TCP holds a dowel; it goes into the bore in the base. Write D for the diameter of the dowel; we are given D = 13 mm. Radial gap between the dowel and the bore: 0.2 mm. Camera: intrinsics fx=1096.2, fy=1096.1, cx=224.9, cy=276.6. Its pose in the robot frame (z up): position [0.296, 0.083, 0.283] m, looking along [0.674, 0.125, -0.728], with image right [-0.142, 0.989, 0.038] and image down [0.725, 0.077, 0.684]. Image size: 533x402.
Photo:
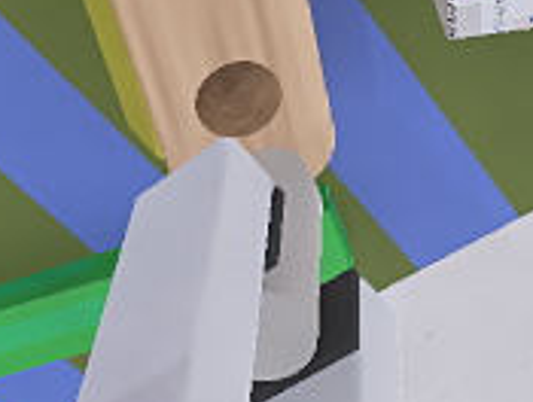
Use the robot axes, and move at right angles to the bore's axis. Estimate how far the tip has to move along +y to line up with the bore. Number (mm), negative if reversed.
-1
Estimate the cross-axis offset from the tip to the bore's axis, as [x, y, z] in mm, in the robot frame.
[1.0, -0.6, 0.2]
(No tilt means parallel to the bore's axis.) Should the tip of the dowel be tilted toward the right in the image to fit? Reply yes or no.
no
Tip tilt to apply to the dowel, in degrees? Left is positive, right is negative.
+14°
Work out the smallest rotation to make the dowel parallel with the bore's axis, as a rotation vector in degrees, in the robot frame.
[-17, 2, -1]
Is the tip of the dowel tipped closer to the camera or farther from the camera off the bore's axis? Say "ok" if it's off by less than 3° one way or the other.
farther
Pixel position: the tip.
[276, 175]
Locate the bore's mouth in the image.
[238, 100]
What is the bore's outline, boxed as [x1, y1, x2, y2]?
[195, 61, 281, 137]
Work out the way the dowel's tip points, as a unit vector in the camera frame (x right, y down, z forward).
[0.09, -0.59, 0.80]
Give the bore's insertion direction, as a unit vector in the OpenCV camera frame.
[-0.20, -0.64, 0.74]
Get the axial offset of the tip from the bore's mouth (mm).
21 mm
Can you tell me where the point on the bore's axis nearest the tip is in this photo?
[270, 181]
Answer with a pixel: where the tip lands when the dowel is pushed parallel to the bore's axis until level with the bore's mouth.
[243, 94]
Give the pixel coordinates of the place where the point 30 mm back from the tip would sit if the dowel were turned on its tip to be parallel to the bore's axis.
[335, 322]
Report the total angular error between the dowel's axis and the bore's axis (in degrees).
17°
